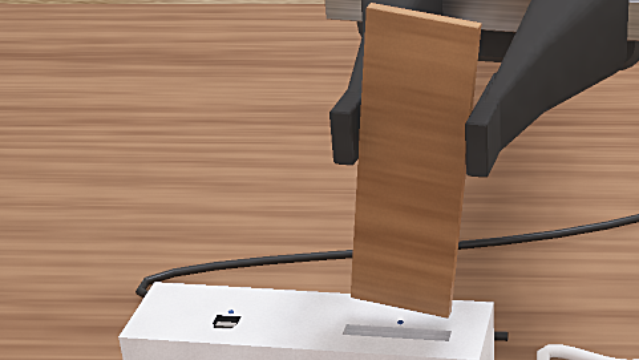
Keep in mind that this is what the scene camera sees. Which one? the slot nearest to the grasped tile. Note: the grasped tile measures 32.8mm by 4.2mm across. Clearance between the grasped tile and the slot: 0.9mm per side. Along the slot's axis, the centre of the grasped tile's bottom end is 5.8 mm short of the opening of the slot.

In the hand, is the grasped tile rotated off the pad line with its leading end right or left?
left
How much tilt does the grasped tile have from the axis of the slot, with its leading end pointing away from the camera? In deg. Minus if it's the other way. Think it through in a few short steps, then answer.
If it were straight, the grasped tile would be seen about 58° from end-on
It's seen about 57° from end-on
Its top leans 58 - 57 = 1° toward the camera, so its leading end points away from the camera
Answer: 1
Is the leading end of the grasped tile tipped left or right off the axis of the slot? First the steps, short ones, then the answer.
Leading end at x=400, y=305
50 mm back along its center line: x=411, y=167
If it were straight, that would be at x=392, y=166
The difference has a component of 19.3 px right
At about 3.31 px/mm, that's 19.3 / 3.31 = 5.8 mm
Its top leans asin(5.8 / 50) = 7° that way, so its leading end points left
Answer: left
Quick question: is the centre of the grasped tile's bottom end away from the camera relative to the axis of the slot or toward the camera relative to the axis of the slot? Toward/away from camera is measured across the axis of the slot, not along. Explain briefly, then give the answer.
Leading end at x=400, y=305, slot at x=397, y=332
Gap along the axis ≈ 5.8 mm
Pushed straight in, it lands at x=401, y=320
Its miss has a component of 12.1 px away from the camera
Scale that way ≈ 1.69 px/mm
Offset = 12.1 / 1.69 = 7.2 mm
Answer: away
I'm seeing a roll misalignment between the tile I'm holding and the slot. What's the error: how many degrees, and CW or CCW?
5° CW
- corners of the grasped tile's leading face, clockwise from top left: x=354, y=291, x=451, y=312, x=448, y=319, x=350, y=298
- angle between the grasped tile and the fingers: 89°
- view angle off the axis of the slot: 57°
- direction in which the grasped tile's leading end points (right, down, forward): [-0.11, 0.83, 0.55]
